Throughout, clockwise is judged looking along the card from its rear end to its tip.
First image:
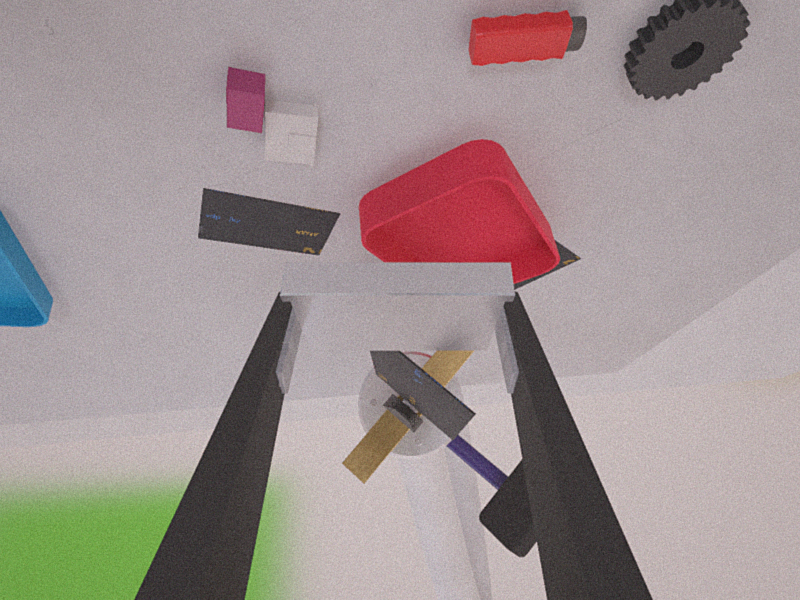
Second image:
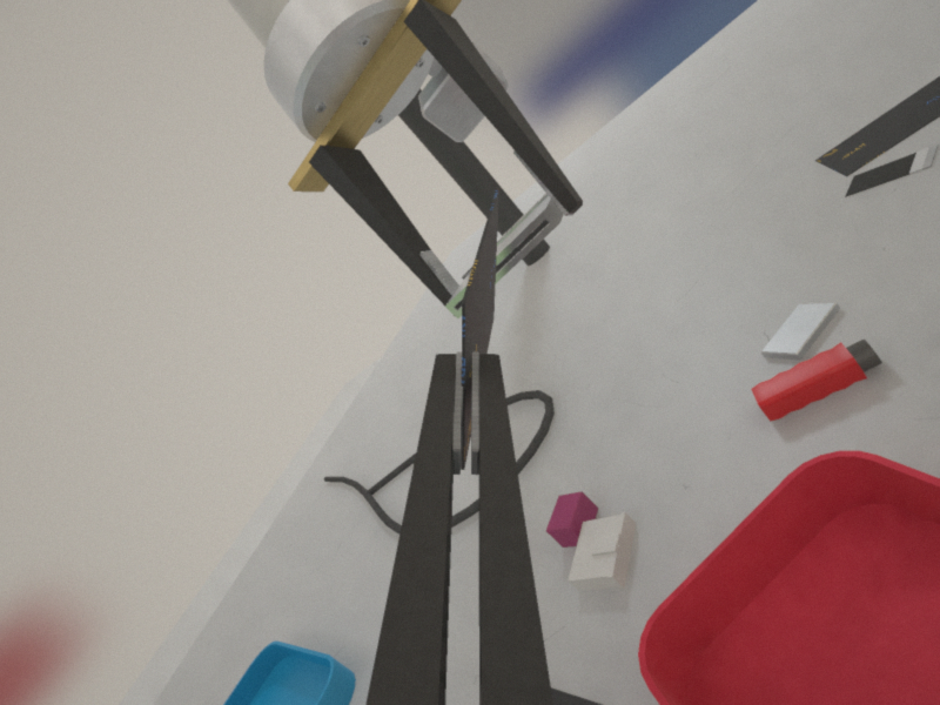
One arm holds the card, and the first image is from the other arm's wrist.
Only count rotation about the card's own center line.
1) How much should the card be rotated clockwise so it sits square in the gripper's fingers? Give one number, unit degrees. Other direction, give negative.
0
